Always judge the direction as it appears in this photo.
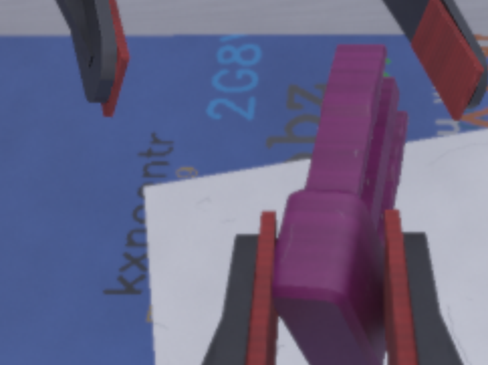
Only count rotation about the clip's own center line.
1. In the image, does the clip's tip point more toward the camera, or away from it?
away

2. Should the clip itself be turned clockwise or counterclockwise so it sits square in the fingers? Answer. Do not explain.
clockwise

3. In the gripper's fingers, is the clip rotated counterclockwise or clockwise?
counterclockwise
